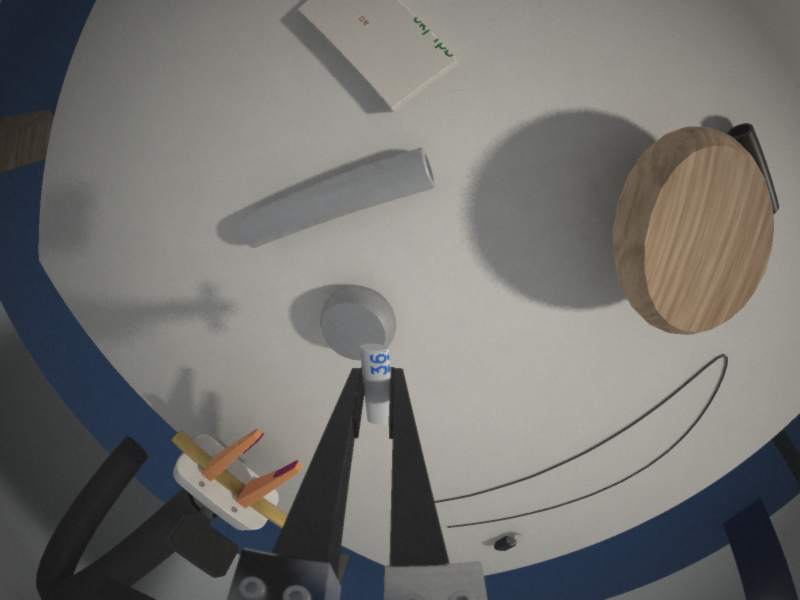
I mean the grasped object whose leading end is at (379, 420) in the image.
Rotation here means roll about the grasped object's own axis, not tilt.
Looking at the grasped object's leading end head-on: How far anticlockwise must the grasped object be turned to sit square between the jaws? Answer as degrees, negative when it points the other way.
-10
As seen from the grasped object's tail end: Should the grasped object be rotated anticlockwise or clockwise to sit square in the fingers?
Anticlockwise
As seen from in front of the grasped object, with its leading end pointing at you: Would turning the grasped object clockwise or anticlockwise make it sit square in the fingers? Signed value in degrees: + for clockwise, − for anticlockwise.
10
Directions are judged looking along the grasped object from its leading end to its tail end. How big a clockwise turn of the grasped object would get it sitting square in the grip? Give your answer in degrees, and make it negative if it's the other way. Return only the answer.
10
